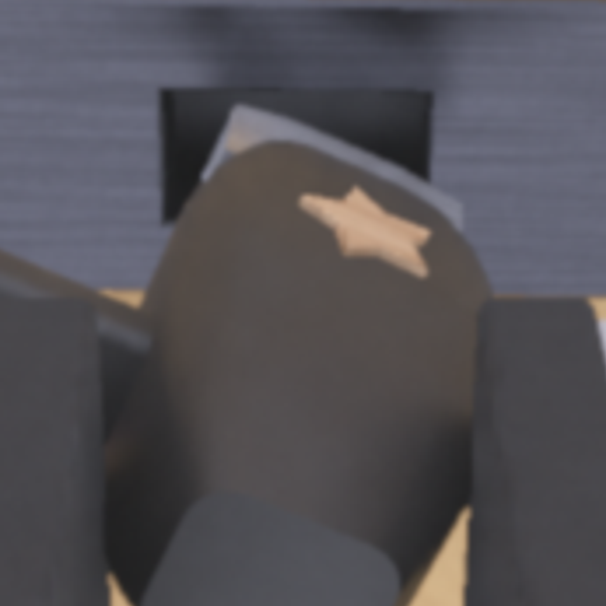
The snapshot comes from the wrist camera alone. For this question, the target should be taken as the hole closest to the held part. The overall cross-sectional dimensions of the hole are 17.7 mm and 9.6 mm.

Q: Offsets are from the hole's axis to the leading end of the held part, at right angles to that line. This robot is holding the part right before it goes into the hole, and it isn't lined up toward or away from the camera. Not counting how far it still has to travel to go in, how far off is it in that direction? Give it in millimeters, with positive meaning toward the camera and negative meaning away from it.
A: +1.1 mm

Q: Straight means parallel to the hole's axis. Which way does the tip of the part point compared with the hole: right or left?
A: Right

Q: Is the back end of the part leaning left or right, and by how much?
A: Left, 2.3°

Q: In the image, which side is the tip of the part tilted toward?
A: Right

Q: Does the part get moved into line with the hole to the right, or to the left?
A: left

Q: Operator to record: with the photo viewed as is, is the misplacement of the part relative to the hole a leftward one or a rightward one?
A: Rightward

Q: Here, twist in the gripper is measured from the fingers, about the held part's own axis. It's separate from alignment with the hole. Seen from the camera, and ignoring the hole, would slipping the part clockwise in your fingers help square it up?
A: No

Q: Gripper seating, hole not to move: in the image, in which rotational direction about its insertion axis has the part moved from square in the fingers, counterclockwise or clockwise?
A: Clockwise

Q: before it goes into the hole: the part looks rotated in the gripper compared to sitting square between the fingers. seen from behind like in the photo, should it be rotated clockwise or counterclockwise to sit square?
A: counterclockwise

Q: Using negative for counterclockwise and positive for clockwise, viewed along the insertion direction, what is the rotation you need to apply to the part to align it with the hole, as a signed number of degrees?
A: -23.6°

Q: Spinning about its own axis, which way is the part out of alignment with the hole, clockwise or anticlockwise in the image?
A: It's out clockwise.

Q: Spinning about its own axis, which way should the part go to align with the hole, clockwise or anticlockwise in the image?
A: It should go anticlockwise.
